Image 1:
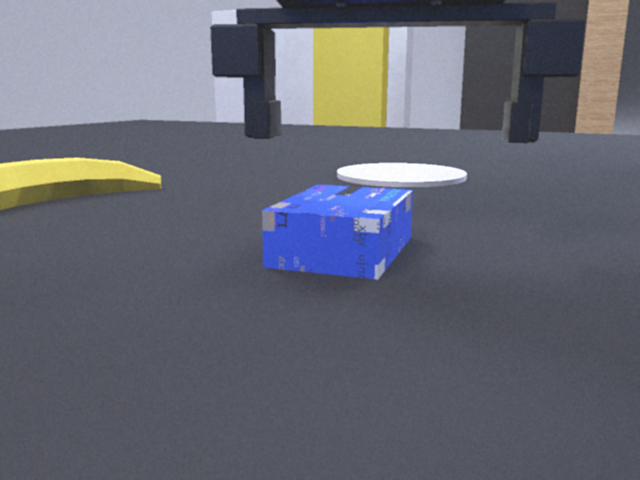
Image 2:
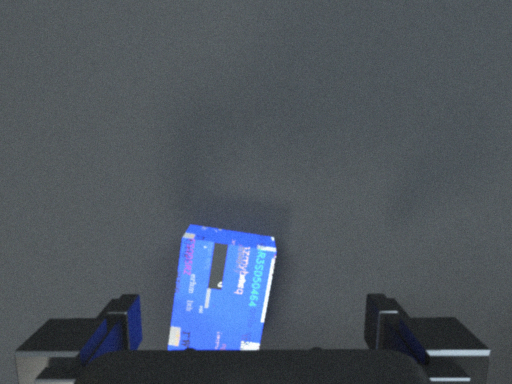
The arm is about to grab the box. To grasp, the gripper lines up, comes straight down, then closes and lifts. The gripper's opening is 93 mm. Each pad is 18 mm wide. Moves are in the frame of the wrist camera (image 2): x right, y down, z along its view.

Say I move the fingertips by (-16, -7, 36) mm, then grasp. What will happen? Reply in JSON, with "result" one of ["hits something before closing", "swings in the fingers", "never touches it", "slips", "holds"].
{"result": "holds"}

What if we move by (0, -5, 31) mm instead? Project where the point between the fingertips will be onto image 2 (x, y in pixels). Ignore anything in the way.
(253, 284)

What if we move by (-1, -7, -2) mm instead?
(251, 302)

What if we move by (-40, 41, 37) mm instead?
(177, 369)
